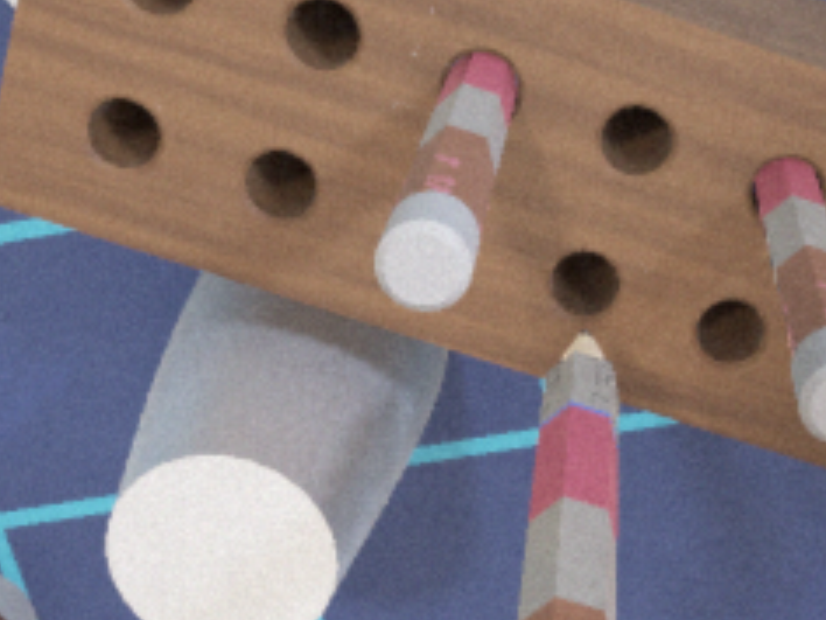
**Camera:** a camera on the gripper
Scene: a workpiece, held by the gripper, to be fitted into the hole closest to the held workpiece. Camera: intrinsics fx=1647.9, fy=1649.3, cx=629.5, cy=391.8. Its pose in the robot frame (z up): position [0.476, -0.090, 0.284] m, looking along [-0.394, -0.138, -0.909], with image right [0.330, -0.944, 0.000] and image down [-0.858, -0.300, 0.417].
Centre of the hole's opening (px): (584, 286)
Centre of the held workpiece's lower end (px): (585, 332)
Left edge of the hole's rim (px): (549, 283)
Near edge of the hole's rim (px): (586, 253)
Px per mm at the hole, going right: 7.0
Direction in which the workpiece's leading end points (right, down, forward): [0.00, -0.42, 0.91]
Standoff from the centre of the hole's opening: 18.8 mm
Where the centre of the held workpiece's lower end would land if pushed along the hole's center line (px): (588, 281)

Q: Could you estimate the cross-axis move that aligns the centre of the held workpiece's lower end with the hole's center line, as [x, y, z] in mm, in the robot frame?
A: [-0.8, 0.4, 0.0]

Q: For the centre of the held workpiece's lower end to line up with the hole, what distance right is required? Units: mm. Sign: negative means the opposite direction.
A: -0.6

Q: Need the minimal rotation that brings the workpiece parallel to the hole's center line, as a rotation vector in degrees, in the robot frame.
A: [0, 0, 0]

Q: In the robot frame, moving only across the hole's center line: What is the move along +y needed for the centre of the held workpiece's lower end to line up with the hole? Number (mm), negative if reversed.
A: 0.4
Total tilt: 0°
